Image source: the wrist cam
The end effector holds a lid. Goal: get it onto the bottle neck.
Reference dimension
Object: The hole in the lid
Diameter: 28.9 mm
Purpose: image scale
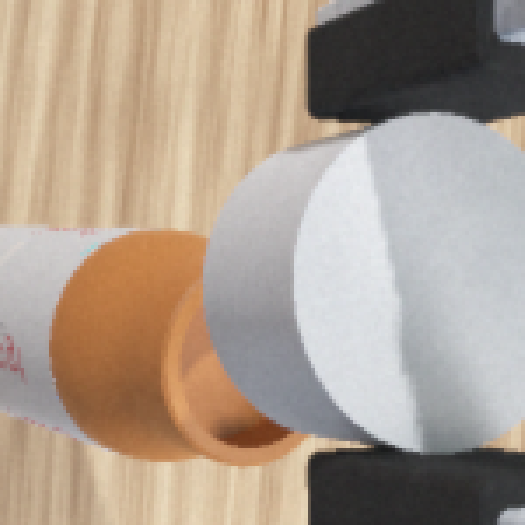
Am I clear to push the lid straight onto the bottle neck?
No. Tilt the lid's back end 3° down in the image and 7° away from the camera, pivoting on its leading end. Move the lid 9.9 mm down in the image and 8.4 mm away from the camera. Then push it straight on.

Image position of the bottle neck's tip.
[256, 361]

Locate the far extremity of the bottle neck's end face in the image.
[337, 370]

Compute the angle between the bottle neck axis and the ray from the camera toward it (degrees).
33°

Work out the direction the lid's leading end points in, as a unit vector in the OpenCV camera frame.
[-0.50, 0.00, 0.87]

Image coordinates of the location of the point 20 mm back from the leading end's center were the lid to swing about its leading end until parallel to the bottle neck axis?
[461, 298]

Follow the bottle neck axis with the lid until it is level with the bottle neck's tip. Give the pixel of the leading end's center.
[210, 278]

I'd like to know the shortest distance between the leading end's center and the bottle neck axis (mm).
13.0 mm
